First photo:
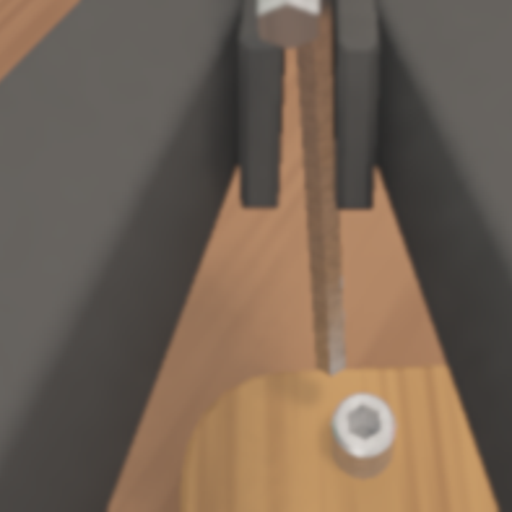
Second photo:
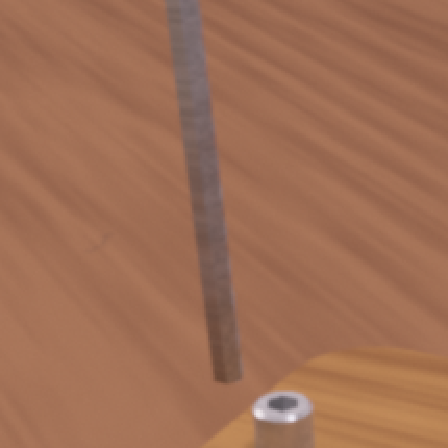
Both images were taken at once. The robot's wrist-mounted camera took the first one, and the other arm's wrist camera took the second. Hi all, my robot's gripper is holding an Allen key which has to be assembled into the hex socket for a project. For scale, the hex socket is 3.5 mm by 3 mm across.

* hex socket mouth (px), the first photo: (363, 421)
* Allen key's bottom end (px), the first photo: (330, 361)
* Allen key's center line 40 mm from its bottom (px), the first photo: (316, 74)
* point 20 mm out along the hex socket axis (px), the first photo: (371, 303)
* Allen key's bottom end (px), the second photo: (228, 377)
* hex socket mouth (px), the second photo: (282, 403)
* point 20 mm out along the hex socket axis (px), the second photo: (272, 213)
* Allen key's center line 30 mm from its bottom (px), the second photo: (192, 81)
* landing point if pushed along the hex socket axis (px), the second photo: (231, 407)
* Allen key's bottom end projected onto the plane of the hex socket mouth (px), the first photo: (330, 379)
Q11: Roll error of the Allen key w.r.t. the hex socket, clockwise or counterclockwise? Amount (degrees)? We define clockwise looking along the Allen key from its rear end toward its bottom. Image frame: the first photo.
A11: clockwise, 3 degrees
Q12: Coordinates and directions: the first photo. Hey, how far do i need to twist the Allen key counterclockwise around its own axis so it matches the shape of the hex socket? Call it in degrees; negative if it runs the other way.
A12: 3
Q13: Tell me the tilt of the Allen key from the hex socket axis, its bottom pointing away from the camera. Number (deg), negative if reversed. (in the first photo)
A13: -1
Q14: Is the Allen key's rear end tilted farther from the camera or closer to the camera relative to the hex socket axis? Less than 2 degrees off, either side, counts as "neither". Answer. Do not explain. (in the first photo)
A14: neither
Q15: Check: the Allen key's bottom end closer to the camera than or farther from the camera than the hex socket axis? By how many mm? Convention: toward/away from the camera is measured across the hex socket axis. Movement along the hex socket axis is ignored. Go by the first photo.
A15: farther, 3.8 mm
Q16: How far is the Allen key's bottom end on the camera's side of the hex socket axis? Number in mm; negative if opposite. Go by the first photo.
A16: -3.8
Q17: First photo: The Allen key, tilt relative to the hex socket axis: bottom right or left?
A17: right
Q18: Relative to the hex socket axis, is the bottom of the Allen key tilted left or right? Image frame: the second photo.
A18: right
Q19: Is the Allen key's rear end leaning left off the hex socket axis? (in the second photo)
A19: yes
